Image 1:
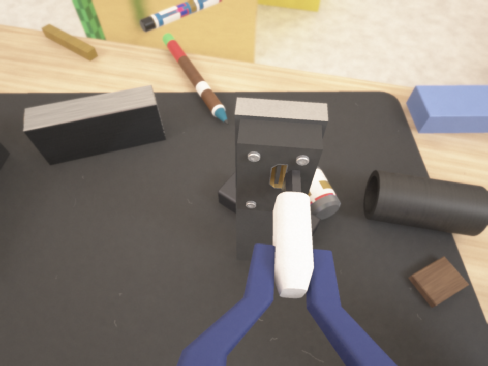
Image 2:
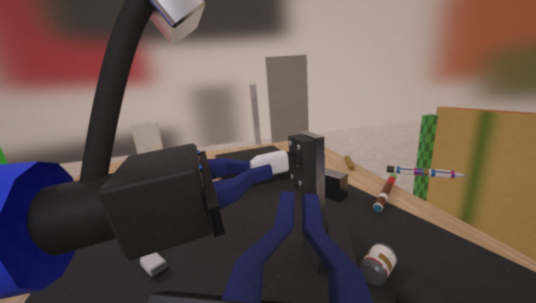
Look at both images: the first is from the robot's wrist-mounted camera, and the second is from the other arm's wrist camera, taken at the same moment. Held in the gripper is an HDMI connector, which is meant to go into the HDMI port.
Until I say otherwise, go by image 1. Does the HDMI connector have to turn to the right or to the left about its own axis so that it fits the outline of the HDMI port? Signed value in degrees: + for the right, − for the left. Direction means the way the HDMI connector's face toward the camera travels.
-2
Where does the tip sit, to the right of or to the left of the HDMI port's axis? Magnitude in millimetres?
right, 4.2 mm
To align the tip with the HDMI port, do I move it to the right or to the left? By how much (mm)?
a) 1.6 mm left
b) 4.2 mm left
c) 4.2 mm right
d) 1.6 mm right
b
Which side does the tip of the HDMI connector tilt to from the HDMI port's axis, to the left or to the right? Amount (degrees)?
left, 2°
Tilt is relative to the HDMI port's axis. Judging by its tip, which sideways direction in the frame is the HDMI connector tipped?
Left
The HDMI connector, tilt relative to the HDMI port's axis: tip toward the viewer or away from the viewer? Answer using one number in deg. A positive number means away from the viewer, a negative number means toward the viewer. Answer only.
-2
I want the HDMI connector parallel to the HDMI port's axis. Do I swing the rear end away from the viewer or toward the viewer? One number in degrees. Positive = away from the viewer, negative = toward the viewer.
-2
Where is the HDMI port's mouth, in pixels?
(277, 176)
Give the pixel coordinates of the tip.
(289, 180)
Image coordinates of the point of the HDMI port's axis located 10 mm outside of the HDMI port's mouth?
(276, 201)
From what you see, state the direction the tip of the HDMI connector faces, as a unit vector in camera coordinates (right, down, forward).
[0.05, -0.85, 0.53]
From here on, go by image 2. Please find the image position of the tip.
(295, 158)
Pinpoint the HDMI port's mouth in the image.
(296, 158)
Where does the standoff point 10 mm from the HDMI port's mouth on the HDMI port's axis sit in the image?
(285, 160)
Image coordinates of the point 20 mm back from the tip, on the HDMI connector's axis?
(273, 163)
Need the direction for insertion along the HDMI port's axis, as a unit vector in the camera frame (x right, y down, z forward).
[0.94, -0.16, 0.29]
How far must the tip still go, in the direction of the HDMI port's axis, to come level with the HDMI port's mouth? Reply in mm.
2.4 mm
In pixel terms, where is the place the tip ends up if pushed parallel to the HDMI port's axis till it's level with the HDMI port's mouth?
(298, 157)
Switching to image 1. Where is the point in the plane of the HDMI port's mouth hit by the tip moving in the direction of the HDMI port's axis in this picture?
(289, 175)
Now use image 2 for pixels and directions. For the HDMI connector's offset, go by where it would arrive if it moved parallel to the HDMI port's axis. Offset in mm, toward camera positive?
4.4 mm
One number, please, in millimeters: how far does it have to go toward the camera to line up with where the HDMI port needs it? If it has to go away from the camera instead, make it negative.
-4.4 mm
